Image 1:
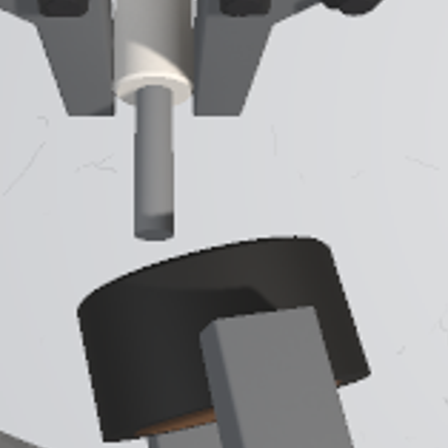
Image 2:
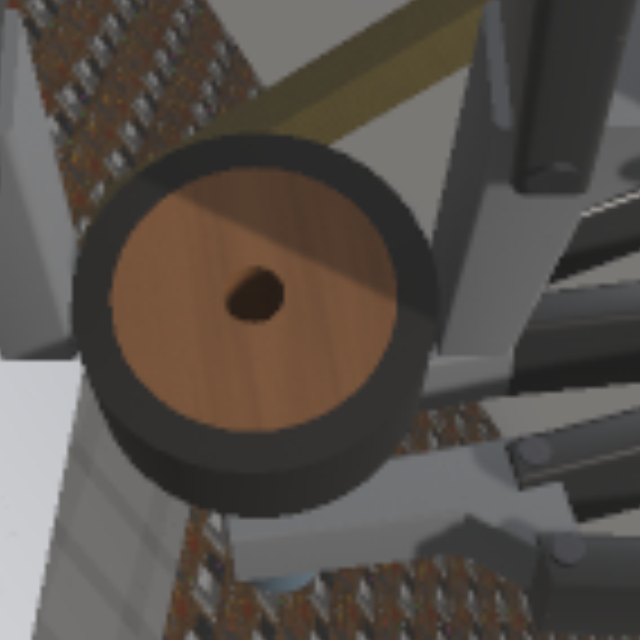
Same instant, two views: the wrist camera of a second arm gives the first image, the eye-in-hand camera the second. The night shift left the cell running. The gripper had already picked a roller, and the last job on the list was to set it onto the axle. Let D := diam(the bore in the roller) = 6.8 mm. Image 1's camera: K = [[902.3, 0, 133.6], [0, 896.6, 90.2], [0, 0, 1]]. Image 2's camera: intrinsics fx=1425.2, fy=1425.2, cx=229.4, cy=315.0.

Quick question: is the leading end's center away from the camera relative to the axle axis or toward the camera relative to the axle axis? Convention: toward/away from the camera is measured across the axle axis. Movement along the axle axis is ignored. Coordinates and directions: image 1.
Away
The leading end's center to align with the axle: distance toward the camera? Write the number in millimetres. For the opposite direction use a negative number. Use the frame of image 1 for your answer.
1.5
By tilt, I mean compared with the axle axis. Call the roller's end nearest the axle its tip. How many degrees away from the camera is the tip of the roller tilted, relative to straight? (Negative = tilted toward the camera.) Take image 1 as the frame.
-2°
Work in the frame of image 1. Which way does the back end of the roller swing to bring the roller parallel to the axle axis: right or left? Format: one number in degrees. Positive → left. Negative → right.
13
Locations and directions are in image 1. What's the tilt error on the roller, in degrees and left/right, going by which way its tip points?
13° left
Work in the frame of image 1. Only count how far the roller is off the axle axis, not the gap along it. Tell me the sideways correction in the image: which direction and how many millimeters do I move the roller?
Left, 7.6 mm
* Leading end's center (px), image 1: (202, 278)
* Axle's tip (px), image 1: (154, 235)
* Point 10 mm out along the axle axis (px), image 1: (154, 298)
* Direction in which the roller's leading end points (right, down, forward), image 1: [-0.22, -0.89, 0.40]
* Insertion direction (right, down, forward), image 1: [0.01, -0.90, 0.43]
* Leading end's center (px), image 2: (258, 358)
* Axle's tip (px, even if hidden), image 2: (261, 337)
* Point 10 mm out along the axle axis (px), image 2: (257, 291)
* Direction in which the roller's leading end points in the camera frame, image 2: [0.05, 0.38, 0.92]
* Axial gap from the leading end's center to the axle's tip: 6.6 mm
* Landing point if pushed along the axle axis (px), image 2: (261, 387)
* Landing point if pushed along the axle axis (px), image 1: (201, 238)
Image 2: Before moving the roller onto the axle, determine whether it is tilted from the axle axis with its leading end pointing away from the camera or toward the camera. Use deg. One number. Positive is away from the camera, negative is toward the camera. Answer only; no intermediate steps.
14
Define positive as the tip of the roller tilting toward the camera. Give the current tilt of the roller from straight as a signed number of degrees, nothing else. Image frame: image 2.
-14
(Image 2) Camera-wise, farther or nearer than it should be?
Nearer
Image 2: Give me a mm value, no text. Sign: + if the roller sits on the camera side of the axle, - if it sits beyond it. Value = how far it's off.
7.7
